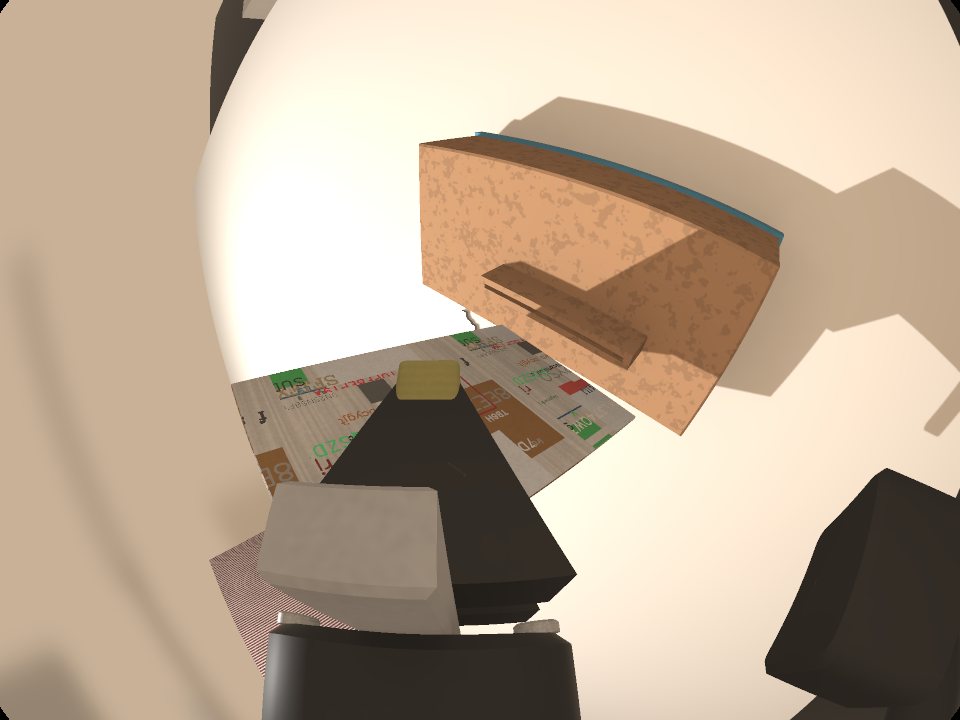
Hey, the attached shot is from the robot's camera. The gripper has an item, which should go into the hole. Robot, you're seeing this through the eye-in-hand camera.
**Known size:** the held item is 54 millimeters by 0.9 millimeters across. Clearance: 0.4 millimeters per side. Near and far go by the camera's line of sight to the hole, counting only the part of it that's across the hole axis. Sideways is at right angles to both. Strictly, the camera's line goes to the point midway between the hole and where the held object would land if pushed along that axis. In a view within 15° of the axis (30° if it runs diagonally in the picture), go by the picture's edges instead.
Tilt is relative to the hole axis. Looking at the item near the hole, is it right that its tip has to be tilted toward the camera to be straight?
Yes

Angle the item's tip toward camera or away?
toward

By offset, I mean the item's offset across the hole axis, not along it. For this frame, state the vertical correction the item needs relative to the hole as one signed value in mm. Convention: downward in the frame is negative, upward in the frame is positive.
+14.3 mm

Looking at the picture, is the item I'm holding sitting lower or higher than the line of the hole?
lower

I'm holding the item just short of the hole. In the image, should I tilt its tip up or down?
Up

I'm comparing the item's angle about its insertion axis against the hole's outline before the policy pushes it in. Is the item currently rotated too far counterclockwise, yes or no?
Yes.

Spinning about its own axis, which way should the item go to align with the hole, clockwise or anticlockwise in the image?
It should go clockwise.
